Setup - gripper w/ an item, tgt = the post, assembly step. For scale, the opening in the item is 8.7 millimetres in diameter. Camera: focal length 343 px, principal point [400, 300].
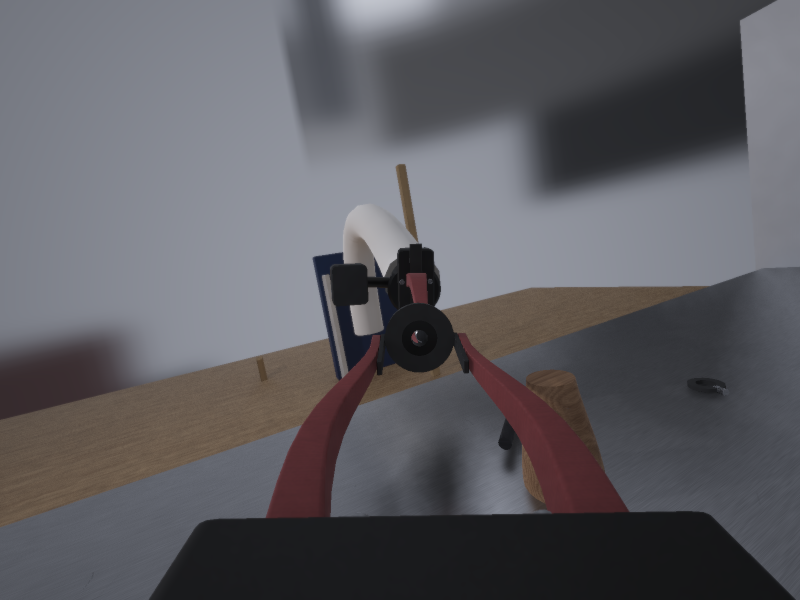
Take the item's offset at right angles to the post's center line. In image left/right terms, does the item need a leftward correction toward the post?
No
